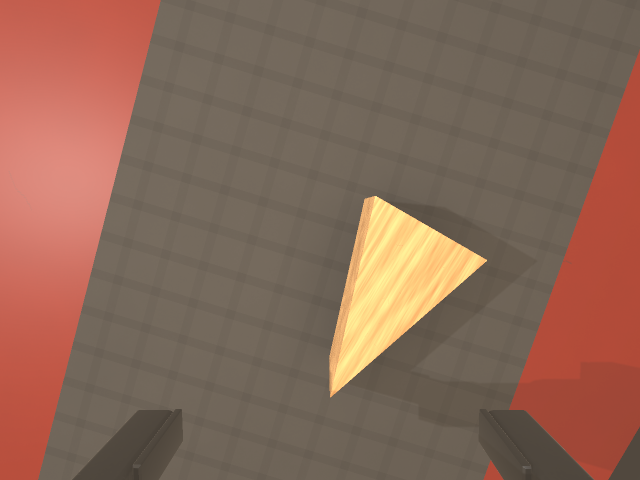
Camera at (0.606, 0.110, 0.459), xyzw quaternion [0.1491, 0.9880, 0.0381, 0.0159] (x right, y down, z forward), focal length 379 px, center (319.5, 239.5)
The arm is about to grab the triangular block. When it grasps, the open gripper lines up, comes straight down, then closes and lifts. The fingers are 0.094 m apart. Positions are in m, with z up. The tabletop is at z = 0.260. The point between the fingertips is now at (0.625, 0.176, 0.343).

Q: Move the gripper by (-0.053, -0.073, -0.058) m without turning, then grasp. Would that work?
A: No
